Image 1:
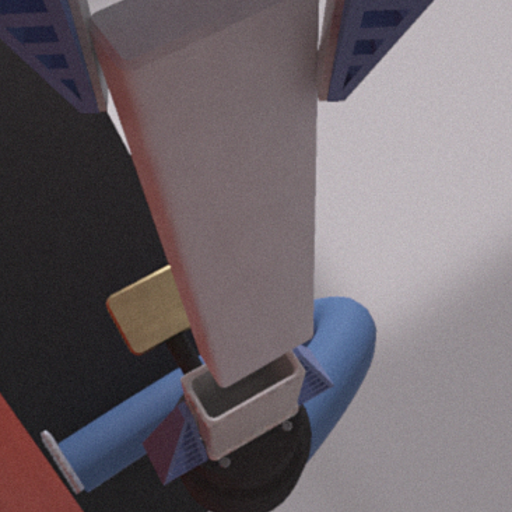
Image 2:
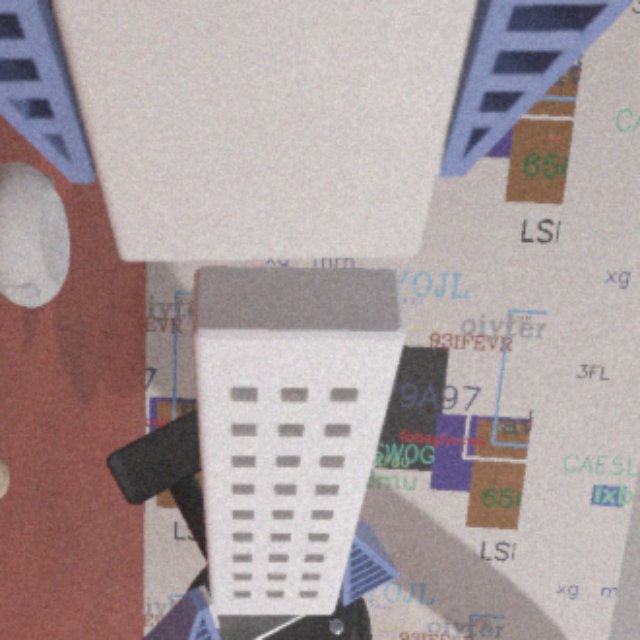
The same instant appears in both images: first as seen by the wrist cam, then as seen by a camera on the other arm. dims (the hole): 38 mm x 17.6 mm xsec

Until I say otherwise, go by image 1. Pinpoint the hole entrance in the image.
[243, 375]
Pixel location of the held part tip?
[256, 344]
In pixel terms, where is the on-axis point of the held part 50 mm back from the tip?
[244, 265]
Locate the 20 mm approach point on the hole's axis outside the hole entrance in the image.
[243, 357]
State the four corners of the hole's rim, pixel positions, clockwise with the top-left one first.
[188, 380], [273, 333], [297, 370], [210, 420]
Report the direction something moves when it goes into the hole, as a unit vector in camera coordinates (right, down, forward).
[0.02, 0.43, 0.90]
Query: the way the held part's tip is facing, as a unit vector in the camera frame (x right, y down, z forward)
[0.11, 0.50, 0.86]
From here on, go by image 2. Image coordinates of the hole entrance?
[267, 198]
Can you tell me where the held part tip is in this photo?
[298, 298]
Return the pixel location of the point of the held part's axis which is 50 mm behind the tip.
[285, 449]
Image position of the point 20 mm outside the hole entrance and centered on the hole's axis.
[269, 280]
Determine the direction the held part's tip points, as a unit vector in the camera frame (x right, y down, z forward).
[0.03, -0.52, -0.86]
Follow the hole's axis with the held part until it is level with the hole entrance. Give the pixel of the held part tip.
[302, 196]
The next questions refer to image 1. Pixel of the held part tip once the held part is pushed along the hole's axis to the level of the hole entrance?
[255, 369]
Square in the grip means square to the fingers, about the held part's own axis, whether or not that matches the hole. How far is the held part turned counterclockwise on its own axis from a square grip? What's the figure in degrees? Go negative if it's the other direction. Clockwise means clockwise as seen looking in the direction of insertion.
27
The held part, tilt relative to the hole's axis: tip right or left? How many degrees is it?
Right, 6°
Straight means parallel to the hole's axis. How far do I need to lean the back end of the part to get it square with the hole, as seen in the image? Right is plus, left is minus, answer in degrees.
6°
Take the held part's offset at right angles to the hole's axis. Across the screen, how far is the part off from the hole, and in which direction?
4.5 mm to the right
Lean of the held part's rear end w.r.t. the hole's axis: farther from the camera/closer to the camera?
Farther
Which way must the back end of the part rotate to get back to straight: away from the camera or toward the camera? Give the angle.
Toward the camera, 4°
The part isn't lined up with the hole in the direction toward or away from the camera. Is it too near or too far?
Too far
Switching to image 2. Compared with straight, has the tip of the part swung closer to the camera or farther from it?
farther
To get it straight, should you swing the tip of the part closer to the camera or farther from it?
closer
